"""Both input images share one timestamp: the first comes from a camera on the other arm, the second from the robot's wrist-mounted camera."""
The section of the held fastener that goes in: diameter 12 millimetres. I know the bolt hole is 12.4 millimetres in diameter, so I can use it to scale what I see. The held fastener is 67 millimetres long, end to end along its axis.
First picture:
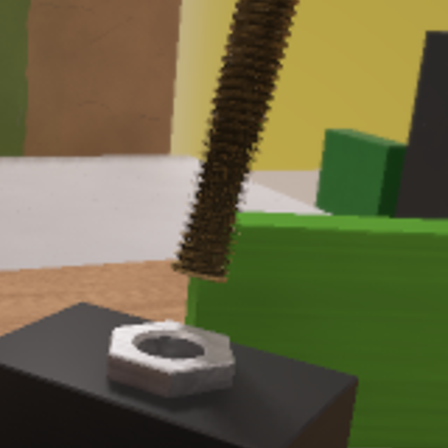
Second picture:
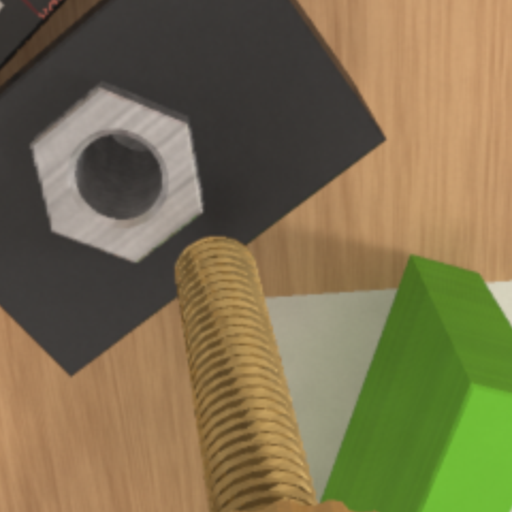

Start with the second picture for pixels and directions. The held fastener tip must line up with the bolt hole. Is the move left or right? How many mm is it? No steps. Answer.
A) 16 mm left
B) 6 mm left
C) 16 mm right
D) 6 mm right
A
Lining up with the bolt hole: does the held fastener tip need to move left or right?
left
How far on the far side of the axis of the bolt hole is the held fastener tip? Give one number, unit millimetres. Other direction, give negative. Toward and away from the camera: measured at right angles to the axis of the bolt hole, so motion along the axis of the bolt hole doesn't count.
8
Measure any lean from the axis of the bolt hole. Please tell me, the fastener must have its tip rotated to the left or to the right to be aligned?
To the right.
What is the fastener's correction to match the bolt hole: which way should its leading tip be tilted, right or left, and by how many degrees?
Right, 9.1 degrees
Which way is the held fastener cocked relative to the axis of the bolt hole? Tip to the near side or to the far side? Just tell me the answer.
near side
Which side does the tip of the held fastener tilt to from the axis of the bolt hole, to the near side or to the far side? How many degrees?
11.6° to the near side
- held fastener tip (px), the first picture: (198, 275)
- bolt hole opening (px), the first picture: (171, 343)
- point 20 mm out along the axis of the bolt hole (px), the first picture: (180, 237)
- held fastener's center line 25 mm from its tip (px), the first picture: (230, 148)
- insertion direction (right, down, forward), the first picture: [-0.06, 0.93, 0.36]
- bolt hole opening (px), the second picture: (118, 179)
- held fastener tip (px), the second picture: (215, 270)
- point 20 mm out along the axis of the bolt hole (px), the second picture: (103, 223)
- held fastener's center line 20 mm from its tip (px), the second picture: (232, 356)
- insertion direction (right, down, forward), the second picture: [-0.09, -0.49, 0.87]
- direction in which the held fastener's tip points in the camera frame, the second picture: [-0.19, -0.67, 0.72]
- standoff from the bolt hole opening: 8 mm
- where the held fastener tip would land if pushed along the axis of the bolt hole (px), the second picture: (216, 251)
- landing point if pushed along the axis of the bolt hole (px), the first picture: (194, 314)
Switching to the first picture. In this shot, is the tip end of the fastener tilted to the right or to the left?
It's tilted to the left.
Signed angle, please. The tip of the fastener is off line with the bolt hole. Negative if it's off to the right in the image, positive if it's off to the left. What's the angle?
9.0°
